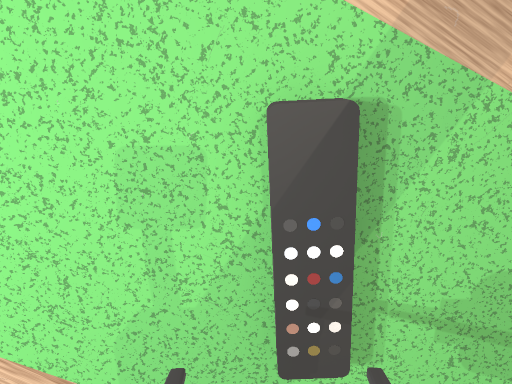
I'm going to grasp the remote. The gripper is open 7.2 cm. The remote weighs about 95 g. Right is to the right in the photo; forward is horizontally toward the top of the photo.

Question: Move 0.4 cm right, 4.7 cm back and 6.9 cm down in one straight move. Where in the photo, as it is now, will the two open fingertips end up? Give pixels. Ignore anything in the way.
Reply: (218, 344) and (333, 344)

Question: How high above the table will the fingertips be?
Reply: 0.4 cm

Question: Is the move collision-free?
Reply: No.

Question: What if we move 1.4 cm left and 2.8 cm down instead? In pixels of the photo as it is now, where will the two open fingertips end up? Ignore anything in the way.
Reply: (167, 325) and (320, 324)

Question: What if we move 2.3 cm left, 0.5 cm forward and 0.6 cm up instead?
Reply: (121, 375) and (312, 375)
